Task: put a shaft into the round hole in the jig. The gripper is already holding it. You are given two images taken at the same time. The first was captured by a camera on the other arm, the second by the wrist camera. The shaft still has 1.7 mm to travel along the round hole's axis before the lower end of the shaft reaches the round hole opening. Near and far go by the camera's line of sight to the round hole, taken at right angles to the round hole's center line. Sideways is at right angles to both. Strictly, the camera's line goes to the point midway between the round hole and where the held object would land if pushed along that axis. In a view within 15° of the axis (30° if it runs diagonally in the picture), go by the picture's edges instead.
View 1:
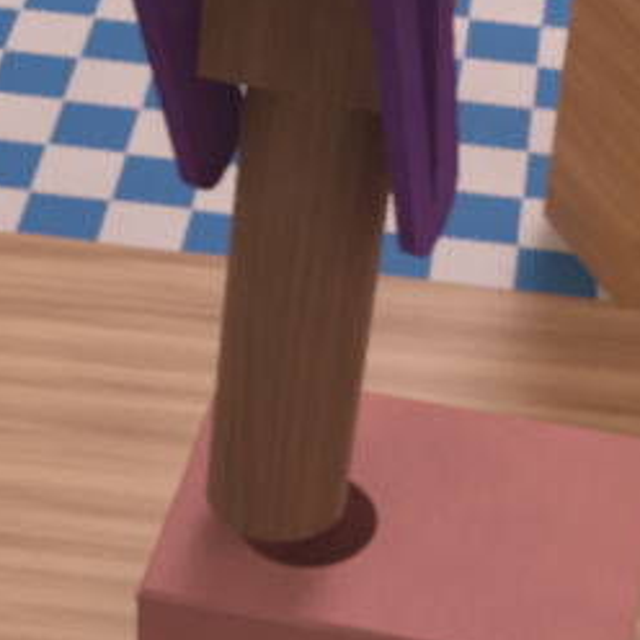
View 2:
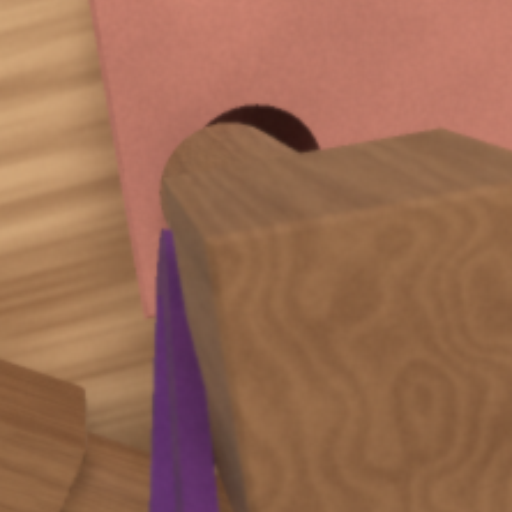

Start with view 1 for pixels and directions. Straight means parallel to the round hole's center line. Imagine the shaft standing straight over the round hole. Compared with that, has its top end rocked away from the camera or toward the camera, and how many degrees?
Away from the camera, 7.4 degrees.

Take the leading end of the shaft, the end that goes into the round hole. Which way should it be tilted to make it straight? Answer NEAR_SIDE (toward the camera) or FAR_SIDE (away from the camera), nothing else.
FAR_SIDE

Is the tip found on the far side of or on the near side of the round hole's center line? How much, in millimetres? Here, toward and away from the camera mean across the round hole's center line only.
0.3 mm to the near side

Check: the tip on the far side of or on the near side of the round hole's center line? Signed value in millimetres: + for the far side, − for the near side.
-0.3

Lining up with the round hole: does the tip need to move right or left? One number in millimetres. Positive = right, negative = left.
4.4

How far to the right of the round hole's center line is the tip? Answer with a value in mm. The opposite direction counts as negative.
-4.4

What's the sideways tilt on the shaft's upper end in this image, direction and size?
Right, 4.0°

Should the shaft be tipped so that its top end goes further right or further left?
left
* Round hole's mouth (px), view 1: (306, 517)
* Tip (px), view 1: (273, 508)
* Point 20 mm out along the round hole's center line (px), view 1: (312, 402)
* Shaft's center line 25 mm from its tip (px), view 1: (293, 347)
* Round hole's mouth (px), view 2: (254, 172)
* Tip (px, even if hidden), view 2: (226, 189)
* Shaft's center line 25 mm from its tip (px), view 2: (254, 219)
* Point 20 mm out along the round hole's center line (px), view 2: (275, 216)
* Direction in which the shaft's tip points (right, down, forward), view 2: [-0.08, -0.21, 0.98]
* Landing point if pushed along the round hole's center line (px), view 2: (224, 186)
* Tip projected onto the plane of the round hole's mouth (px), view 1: (273, 517)

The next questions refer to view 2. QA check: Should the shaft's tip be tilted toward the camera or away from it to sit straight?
The tip should be tilted 7.2° toward the camera.

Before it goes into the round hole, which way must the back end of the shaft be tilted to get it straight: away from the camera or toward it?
The back end must be tilted 7.2° away from the camera.

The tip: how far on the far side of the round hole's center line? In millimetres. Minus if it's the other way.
0.1

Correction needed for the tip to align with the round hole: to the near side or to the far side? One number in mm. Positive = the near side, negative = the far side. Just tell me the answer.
0.1
